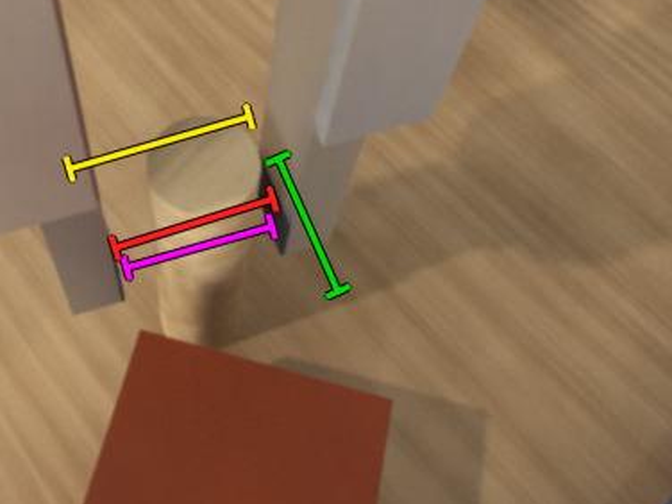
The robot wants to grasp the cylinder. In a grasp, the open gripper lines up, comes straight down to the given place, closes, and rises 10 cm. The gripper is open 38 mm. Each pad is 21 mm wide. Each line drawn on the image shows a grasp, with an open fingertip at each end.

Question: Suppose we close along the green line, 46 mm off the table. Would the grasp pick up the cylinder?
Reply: No
